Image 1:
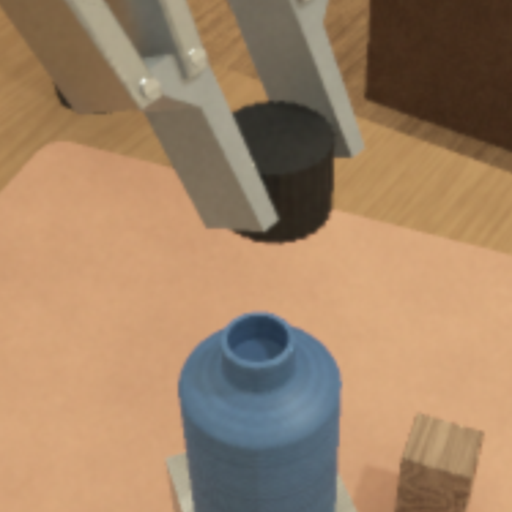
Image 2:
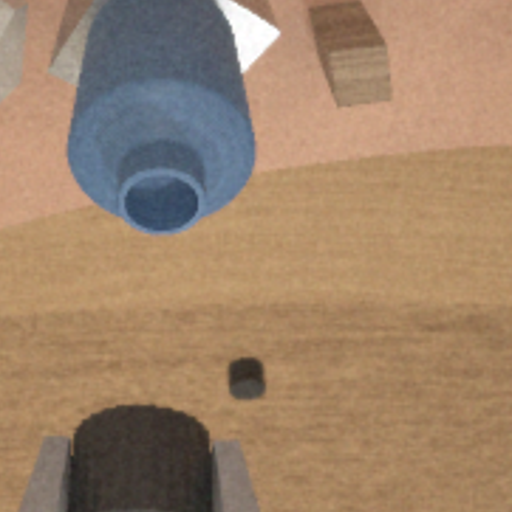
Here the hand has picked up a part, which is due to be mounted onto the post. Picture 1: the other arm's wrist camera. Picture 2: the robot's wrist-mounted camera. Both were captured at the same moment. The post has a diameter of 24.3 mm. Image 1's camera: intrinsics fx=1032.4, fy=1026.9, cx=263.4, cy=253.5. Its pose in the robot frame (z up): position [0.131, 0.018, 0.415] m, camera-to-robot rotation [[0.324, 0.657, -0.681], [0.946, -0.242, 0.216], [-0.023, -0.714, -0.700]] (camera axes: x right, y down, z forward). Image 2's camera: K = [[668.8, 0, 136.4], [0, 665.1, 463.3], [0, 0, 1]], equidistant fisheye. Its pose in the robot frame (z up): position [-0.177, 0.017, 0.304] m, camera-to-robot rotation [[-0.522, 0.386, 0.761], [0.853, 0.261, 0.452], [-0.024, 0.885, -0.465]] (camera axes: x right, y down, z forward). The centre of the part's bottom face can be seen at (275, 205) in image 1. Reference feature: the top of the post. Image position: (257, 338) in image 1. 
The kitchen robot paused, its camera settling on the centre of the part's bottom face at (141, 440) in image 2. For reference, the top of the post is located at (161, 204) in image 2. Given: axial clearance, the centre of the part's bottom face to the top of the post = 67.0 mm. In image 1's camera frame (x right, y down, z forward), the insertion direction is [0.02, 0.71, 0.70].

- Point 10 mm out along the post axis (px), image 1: (257, 317)
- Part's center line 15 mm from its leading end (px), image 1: (274, 162)
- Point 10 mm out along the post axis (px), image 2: (161, 228)
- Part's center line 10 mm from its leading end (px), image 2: (140, 480)
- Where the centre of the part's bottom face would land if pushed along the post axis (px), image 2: (146, 235)
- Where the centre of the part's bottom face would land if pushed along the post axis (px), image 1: (279, 363)
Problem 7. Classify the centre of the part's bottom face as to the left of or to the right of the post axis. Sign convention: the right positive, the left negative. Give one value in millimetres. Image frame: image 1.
6.5
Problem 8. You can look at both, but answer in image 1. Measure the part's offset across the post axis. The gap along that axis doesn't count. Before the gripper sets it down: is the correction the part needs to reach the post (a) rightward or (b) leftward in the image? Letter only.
b
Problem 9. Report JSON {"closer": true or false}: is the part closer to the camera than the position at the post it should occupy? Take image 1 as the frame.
{"closer": true}
